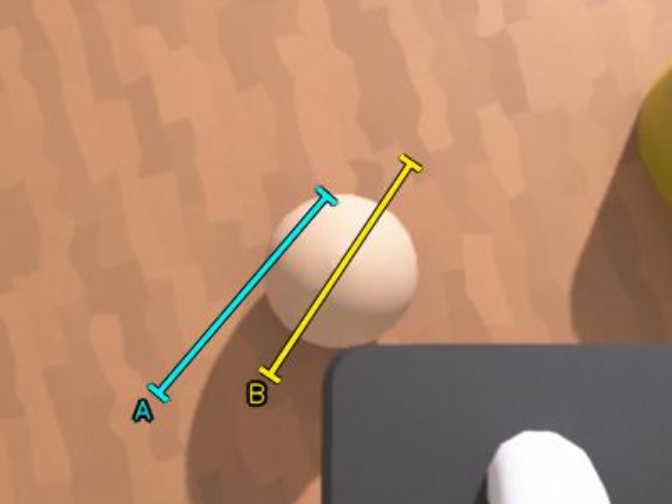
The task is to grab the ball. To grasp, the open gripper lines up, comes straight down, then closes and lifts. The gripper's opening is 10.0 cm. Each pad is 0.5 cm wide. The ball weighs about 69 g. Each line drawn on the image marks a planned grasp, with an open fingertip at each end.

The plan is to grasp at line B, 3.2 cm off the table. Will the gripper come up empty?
No
